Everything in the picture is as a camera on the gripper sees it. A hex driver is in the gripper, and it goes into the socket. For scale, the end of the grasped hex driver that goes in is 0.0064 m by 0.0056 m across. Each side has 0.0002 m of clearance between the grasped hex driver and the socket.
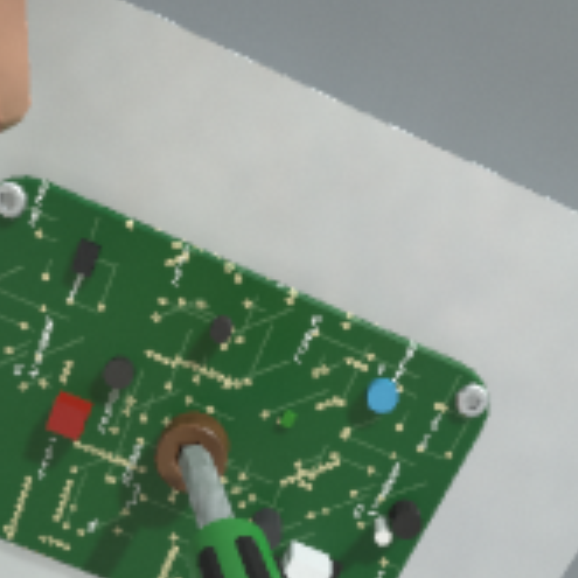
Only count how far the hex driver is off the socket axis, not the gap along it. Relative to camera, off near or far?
Near
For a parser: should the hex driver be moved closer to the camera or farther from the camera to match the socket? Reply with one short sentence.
It should be moved farther from the camera.
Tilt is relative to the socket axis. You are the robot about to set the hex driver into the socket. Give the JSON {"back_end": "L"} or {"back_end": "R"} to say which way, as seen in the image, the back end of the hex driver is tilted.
{"back_end": "R"}
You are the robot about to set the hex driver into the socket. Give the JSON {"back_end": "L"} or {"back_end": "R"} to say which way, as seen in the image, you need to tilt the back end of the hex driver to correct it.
{"back_end": "L"}
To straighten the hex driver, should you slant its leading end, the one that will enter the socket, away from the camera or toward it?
away
